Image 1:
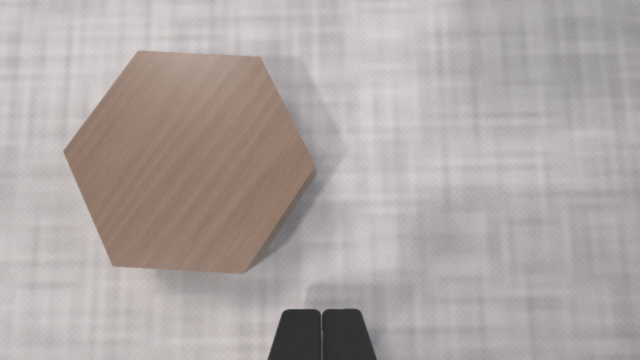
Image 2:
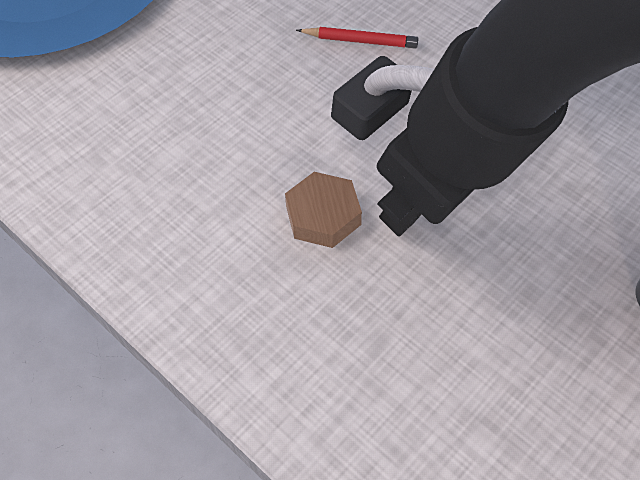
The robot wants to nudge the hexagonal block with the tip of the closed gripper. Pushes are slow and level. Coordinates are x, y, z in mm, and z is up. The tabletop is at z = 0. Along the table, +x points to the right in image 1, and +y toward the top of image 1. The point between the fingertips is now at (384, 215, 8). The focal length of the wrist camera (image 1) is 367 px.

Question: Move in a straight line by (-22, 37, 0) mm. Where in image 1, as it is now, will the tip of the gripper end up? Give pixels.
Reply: (232, 194)

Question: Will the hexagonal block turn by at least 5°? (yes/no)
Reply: no

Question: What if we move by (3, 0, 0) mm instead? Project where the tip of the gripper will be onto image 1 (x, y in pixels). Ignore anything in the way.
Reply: (333, 349)

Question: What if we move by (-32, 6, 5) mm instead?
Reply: (178, 329)
